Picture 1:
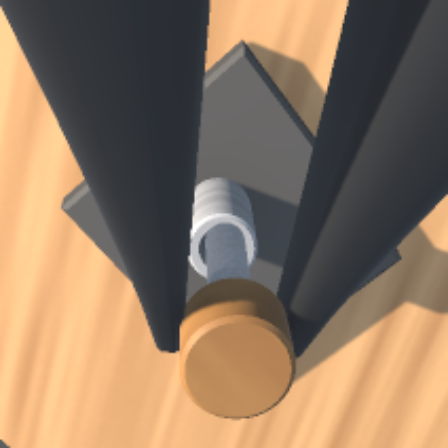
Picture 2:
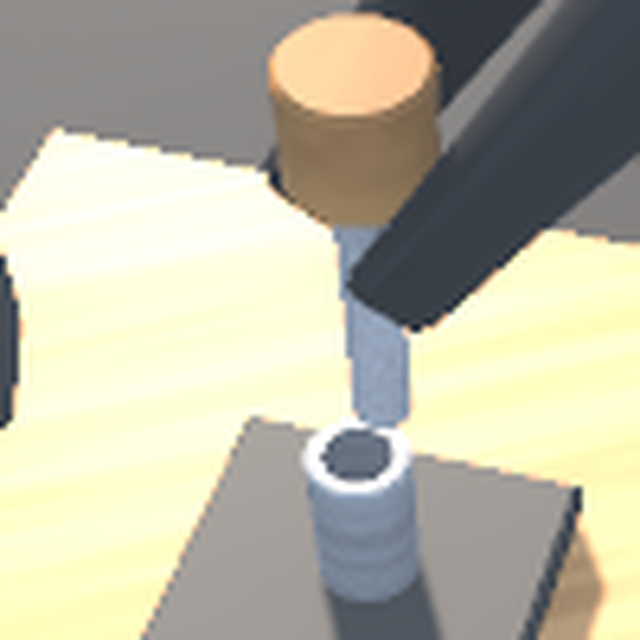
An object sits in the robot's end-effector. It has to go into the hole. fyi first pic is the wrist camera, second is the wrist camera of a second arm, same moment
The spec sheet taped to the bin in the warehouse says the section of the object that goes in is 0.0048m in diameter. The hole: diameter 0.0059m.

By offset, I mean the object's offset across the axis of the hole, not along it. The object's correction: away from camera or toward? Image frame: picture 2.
Toward the camera.

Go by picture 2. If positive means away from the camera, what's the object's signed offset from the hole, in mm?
+1.0 mm

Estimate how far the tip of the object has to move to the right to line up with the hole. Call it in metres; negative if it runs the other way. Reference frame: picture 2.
-0.0024
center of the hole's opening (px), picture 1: (222, 249)
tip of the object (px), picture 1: (225, 242)
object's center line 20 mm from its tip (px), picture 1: (232, 315)
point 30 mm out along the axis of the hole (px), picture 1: (232, 364)
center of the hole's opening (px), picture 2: (357, 455)
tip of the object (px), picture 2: (382, 406)
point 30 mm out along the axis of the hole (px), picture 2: (324, 154)
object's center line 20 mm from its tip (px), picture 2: (364, 208)
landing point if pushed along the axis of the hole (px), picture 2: (386, 442)
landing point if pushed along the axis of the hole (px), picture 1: (223, 229)

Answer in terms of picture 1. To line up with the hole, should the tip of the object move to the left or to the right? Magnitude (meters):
0.0004 m left

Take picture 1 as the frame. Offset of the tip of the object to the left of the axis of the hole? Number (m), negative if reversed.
-0.0004
